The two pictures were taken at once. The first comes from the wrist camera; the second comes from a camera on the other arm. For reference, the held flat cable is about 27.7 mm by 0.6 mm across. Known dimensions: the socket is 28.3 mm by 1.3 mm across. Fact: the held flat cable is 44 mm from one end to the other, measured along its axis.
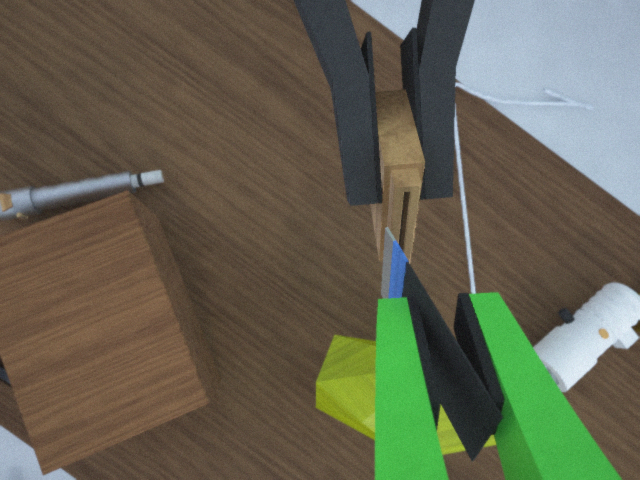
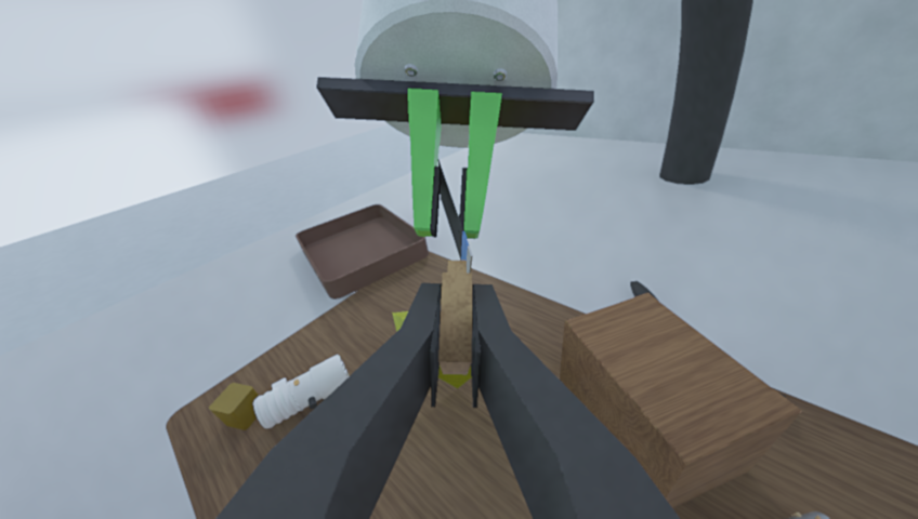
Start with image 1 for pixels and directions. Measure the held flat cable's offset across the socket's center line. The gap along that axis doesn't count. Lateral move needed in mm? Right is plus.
5.6 mm

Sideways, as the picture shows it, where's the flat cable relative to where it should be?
Too far left

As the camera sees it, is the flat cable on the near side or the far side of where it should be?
the far side
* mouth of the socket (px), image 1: (402, 233)
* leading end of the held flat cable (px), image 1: (384, 263)
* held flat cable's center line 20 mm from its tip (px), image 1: (423, 333)
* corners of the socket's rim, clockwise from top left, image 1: (404, 193), (410, 192), (401, 266), (396, 267)
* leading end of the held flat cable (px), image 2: (470, 271)
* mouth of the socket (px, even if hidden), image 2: (457, 278)
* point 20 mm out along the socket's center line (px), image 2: (458, 230)
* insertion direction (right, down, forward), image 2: [-0.02, 0.91, -0.42]
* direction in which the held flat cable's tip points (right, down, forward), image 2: [0.28, 0.87, -0.40]
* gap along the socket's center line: 4.9 mm
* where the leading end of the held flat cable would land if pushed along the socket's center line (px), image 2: (470, 283)
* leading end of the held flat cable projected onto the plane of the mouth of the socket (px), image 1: (381, 247)
